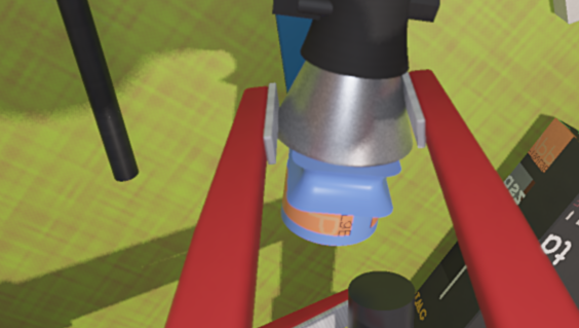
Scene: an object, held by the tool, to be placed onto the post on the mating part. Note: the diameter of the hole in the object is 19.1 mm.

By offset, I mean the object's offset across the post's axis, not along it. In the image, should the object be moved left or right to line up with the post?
Right
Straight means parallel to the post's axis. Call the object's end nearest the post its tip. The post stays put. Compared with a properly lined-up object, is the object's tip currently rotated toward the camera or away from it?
The tip is rotated 5° away from the camera.
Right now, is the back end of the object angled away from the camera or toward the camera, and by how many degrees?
Toward the camera, 5 degrees
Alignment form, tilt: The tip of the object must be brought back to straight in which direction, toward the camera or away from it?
The tip must be brought back 5° toward the camera.
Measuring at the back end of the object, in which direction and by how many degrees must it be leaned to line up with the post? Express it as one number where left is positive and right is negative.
+8°
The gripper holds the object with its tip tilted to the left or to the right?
The tip is tilted to the left.
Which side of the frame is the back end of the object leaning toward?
Right
